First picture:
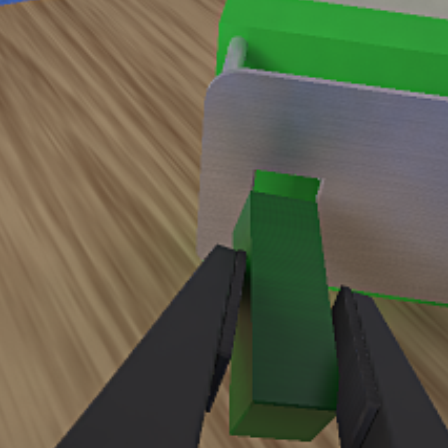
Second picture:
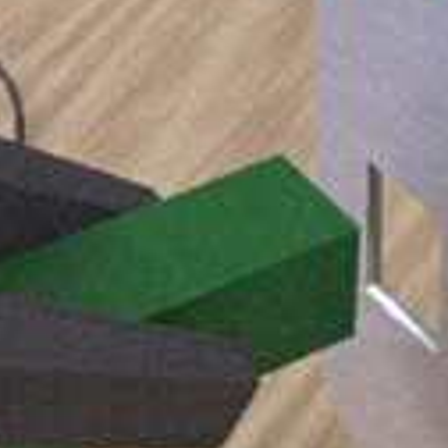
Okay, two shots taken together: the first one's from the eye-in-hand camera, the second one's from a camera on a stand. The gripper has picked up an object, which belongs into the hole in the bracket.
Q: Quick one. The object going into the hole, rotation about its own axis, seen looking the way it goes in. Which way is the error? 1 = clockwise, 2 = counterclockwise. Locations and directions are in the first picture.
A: 1
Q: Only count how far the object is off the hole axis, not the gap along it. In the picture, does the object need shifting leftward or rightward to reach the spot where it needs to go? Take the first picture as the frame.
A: It needs shifting rightward.
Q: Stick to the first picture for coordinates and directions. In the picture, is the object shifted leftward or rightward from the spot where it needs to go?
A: It's shifted leftward.
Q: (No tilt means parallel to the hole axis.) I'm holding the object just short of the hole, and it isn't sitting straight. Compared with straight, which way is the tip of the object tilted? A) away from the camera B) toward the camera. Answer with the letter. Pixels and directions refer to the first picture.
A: B
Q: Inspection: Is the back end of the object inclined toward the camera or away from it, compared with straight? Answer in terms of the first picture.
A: The back end is inclined 4.4° away from the camera.
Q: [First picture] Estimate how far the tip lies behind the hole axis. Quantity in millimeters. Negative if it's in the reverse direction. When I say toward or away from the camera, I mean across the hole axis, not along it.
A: -3.5
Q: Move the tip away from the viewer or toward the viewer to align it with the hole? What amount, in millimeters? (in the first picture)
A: 3.5 mm away
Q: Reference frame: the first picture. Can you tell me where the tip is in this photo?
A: (273, 216)
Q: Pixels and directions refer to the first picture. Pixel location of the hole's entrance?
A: (284, 199)
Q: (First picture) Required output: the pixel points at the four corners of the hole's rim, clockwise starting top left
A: (256, 171), (321, 180), (310, 224), (249, 216)
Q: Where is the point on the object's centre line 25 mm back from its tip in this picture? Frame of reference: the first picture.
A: (277, 301)
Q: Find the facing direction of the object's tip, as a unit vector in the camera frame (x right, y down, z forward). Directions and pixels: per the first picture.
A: [-0.02, -0.69, 0.72]
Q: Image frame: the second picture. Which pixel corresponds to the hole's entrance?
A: (402, 256)
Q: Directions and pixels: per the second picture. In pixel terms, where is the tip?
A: (320, 244)
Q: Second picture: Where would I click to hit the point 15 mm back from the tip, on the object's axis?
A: (222, 285)
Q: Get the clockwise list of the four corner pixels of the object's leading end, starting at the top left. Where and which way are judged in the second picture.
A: (285, 156), (361, 227), (355, 330), (283, 259)
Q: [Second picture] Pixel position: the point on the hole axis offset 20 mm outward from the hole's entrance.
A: (264, 294)
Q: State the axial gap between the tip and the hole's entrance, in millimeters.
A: 10.5
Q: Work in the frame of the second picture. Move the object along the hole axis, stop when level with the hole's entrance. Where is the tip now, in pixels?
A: (392, 225)
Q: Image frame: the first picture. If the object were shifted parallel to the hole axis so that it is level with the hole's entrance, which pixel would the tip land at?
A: (276, 189)
